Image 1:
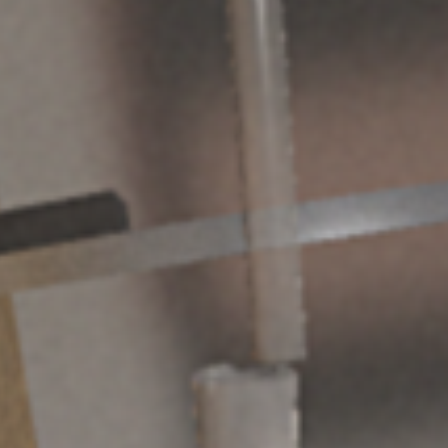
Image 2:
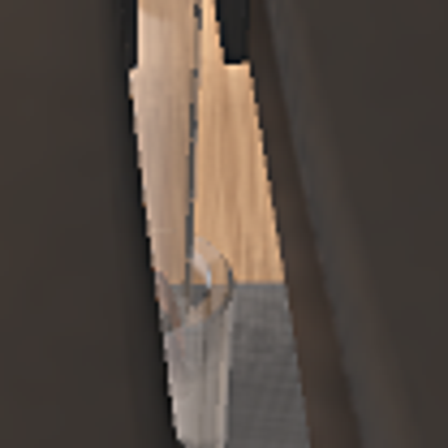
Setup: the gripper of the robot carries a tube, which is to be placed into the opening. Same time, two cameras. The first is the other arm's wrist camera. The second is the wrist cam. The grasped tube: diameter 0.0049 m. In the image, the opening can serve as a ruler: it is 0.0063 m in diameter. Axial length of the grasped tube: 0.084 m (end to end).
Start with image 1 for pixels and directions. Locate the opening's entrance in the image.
(243, 371)

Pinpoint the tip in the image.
(278, 356)

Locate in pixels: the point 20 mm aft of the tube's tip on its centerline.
(264, 138)

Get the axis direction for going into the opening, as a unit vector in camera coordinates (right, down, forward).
[0.08, 0.96, 0.26]

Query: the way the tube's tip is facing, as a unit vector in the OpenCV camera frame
[0.08, 0.96, 0.26]

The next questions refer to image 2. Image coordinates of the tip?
(156, 304)

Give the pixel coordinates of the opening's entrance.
(168, 278)

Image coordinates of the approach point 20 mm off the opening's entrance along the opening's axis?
(172, 97)

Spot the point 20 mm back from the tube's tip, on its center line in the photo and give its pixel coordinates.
(159, 122)

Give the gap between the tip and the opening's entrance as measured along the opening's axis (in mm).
1.5

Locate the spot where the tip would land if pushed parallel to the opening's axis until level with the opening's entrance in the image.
(155, 317)

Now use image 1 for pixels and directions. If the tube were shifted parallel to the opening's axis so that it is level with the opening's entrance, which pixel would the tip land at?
(279, 372)

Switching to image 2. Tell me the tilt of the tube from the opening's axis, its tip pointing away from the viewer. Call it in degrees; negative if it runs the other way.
0.0

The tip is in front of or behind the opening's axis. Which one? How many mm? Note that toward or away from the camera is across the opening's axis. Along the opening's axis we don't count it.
3.4 mm in front

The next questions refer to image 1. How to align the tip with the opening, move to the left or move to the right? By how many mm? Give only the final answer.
3.3 mm left

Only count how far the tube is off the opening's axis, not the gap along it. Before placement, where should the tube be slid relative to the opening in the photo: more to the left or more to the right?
It should be slid more to the left.

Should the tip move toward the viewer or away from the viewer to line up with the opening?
Away

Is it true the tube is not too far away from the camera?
Yes
